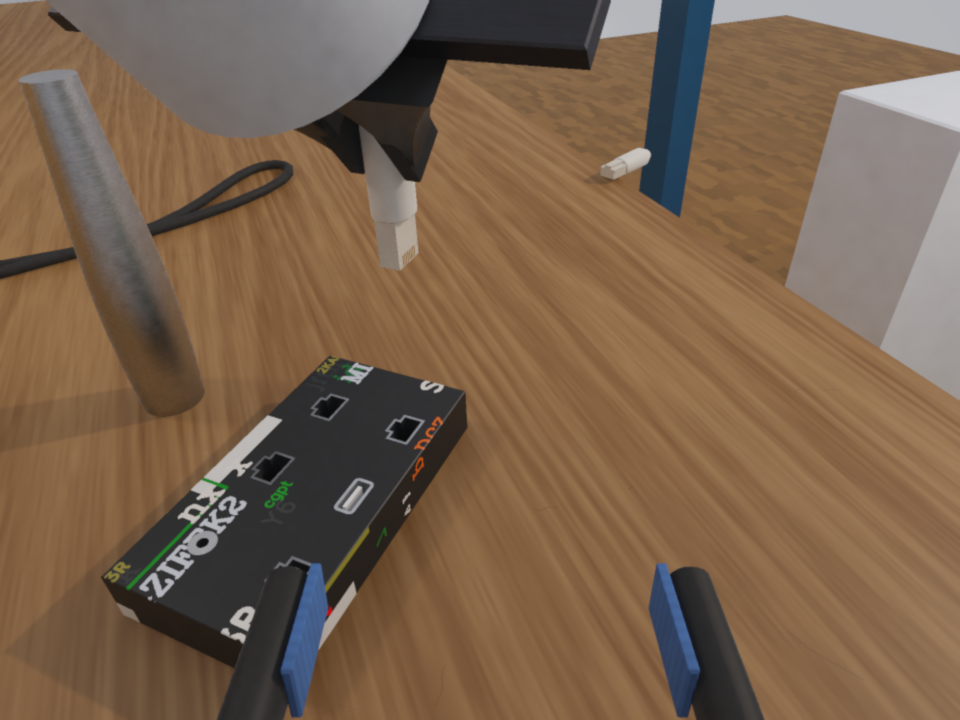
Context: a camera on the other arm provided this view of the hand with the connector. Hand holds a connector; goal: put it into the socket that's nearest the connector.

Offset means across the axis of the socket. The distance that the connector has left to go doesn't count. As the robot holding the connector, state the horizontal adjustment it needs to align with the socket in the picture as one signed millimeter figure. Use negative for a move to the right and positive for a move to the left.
+4.8 mm
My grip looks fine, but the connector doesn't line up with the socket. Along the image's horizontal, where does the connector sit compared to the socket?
To the right of it.
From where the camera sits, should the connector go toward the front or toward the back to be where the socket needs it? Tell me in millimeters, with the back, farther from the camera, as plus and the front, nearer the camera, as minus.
+4.5 mm
